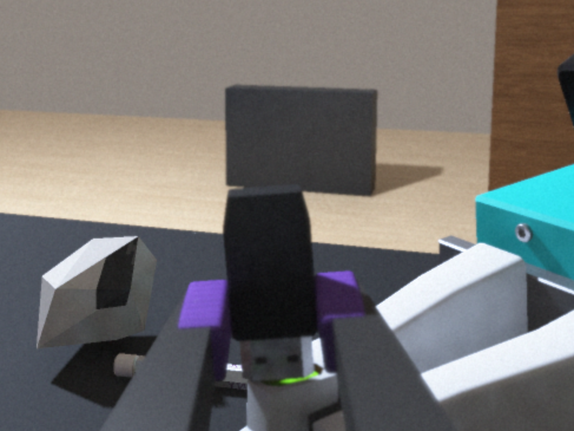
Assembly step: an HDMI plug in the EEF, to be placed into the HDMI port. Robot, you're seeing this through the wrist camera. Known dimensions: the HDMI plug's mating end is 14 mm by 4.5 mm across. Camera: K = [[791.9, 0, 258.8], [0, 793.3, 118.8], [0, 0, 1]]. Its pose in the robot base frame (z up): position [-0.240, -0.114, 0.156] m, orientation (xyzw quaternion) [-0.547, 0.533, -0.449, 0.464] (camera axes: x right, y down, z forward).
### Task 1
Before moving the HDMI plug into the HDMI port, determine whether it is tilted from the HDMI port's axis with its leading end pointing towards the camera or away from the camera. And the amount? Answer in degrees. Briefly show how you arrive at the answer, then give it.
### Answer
If it were straight, the HDMI plug would be seen about 64° from end-on
It's seen about 64° from end-on
Its tail end leans 64 - 64 = 0°
Answer: 0°
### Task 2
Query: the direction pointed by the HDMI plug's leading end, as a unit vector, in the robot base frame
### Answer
[-0.03, -0.07, -1.00]
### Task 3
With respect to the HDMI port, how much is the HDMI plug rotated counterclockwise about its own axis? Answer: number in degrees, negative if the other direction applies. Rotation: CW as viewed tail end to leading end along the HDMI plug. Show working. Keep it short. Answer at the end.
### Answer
Across its leading end, its midline runs from [242, 377] to [314, 372]
Matched to the HDMI port, that would run from [248, 386] to [307, 364]
So it's rolled about 34° clockwise
Answer: -34
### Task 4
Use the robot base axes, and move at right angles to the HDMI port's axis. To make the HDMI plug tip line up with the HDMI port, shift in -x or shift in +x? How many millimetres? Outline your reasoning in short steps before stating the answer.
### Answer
Move right ≈ 3.0 mm, along [-0.02, -1.00, -0.03]
Move away from the camera ≈ 1.8 mm, along [1.00, -0.02, -0.03]
x: 3.0 × -0.02 + 1.8 × 1.0 = 1.7 mm
Answer: +x, 1.7 mm
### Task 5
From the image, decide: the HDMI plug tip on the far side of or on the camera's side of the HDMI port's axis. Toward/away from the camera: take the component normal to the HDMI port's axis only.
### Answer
Camera's side
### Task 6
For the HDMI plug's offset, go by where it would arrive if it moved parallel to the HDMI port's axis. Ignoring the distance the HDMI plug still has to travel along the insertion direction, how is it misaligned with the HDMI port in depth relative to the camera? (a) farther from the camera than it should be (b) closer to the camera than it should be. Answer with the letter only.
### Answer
b
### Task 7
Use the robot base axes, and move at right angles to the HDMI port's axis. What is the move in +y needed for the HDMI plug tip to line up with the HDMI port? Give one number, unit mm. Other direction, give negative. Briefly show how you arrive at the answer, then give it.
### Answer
Move right ≈ 3.0 mm, along [-0.02, -1.00, -0.03]
Move away from the camera ≈ 1.8 mm, along [1.00, -0.02, -0.03]
y: 3.0 × -1.0 + 1.8 × -0.02 = -3.0 mm
Answer: -3.0
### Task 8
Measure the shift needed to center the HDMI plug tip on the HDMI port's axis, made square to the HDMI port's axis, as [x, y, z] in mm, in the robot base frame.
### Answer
[1.8, -3.1, -0.1]
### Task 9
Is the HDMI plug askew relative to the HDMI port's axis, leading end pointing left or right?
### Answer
Right
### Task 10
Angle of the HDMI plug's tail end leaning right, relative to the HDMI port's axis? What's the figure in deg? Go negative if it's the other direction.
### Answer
-6
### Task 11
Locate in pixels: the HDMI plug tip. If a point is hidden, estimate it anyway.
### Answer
[278, 375]
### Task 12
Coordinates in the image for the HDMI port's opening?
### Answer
[293, 375]
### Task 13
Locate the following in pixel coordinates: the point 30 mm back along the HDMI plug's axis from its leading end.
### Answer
[266, 225]
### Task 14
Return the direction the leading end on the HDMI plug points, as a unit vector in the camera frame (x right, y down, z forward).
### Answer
[0.08, 0.99, 0.14]
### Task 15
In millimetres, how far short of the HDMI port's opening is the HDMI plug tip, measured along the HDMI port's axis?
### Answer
0.8 mm
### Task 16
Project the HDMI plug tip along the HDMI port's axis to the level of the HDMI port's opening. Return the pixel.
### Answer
[278, 379]
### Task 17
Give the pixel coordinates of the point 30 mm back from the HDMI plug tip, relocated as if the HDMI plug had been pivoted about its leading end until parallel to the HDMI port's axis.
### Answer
[283, 225]
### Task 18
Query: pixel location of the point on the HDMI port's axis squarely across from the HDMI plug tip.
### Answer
[294, 371]
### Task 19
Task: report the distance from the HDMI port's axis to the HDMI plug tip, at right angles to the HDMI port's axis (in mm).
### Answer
3.6 mm
